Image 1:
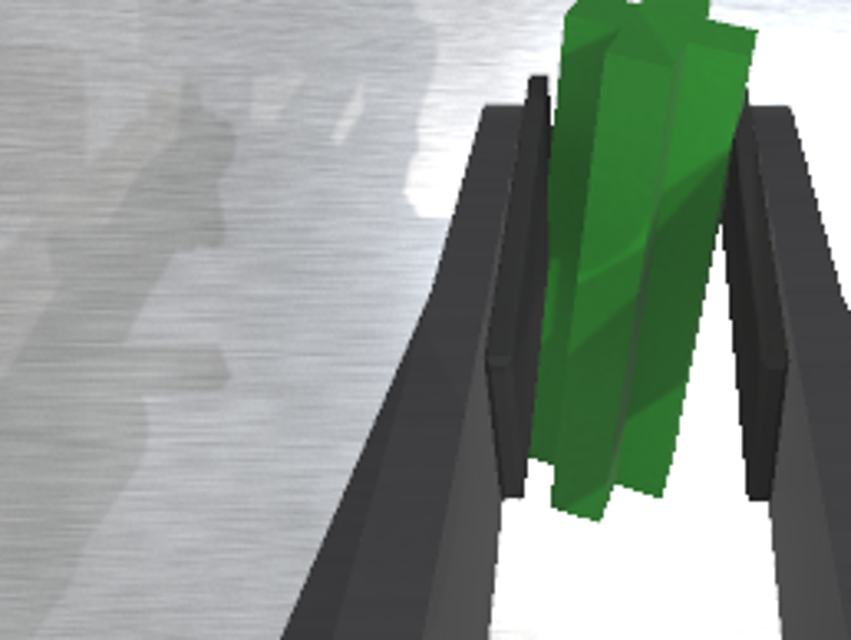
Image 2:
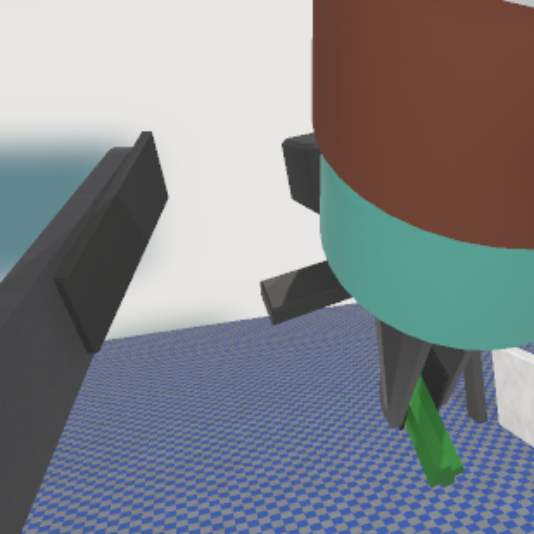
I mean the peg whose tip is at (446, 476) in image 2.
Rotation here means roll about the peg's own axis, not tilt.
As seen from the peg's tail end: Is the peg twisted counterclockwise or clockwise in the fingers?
clockwise

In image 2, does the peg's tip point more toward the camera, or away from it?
toward

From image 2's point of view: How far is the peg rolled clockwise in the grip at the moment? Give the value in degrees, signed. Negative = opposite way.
-15

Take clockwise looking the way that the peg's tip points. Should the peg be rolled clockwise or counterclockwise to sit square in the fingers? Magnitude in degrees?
15 degrees counterclockwise
